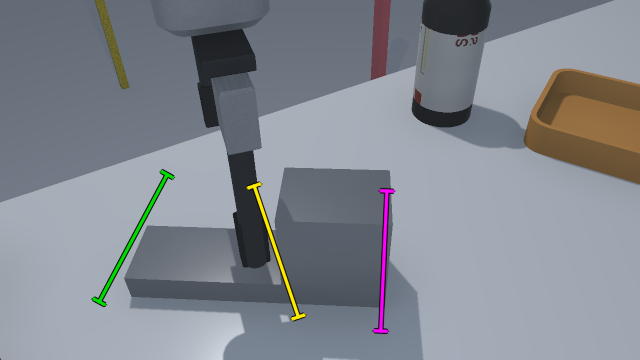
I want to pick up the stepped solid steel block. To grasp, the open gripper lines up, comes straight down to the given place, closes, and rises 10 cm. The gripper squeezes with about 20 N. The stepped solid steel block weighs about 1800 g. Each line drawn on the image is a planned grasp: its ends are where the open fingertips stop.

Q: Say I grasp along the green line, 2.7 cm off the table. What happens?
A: The fingers miss it, and close on air.
